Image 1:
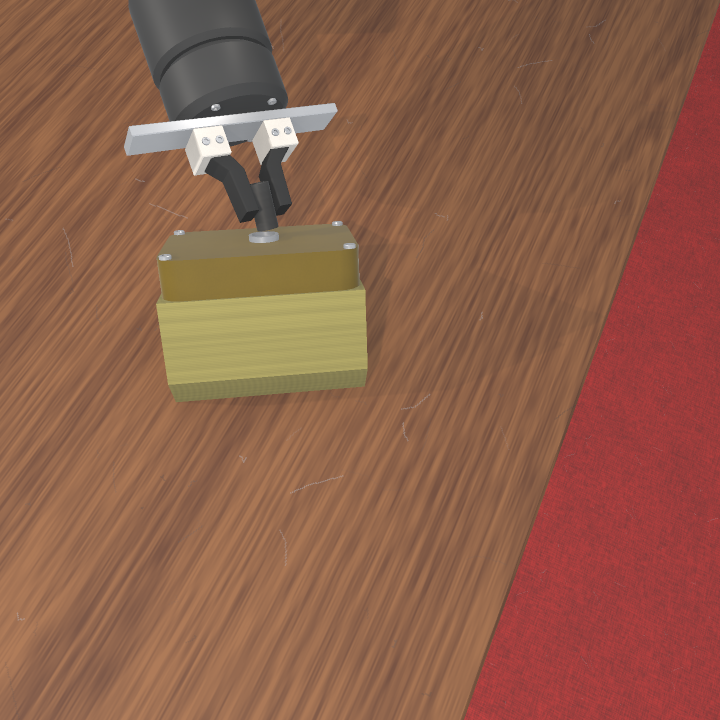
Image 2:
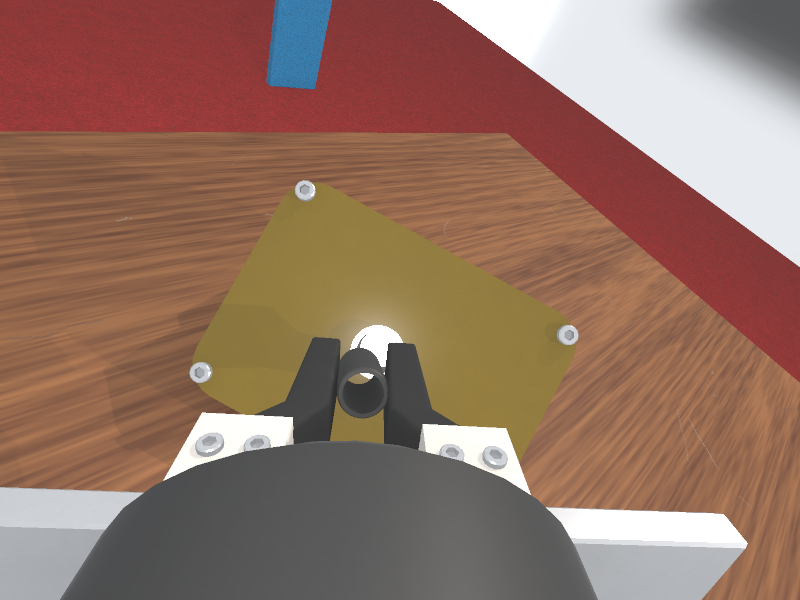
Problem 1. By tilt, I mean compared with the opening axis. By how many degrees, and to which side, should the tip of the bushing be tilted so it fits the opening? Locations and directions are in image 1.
9° to the left

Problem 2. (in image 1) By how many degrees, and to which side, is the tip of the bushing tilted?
9° to the right

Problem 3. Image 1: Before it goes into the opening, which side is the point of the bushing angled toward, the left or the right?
It's angled toward the right.

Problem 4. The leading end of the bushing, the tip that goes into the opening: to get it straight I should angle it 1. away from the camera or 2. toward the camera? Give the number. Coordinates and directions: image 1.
1

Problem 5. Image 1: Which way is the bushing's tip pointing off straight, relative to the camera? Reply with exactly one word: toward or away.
toward

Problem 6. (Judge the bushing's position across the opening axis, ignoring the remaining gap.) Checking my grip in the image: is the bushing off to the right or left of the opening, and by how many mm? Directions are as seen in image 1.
Right, 3 mm

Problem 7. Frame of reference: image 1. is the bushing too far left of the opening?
no

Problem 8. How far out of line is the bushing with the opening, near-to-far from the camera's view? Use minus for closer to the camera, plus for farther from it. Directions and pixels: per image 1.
+7 mm
